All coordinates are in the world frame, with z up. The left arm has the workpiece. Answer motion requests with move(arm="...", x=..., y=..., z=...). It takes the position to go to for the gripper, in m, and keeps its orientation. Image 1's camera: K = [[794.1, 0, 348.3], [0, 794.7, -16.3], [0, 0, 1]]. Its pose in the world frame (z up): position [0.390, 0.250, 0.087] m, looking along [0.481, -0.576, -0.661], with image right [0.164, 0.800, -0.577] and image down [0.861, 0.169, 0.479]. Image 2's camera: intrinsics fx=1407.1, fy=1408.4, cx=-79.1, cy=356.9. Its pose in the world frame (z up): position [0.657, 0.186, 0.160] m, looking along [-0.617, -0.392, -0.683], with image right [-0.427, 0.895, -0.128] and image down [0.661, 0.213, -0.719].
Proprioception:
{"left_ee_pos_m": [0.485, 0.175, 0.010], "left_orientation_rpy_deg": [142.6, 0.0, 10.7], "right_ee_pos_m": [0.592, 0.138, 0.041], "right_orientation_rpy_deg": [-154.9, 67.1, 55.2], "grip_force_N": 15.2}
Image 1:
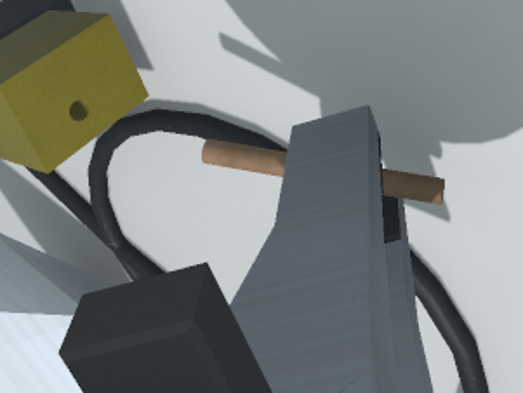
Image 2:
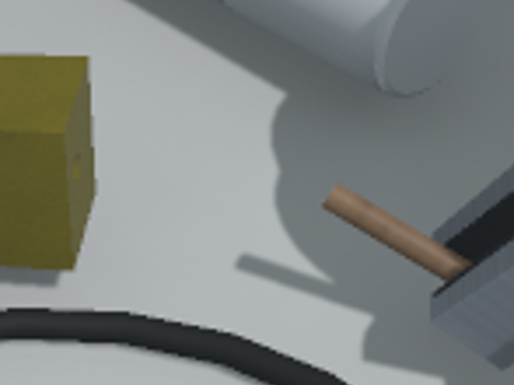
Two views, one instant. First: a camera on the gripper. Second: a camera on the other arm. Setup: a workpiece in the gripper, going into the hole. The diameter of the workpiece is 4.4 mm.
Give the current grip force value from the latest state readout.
15.2 N
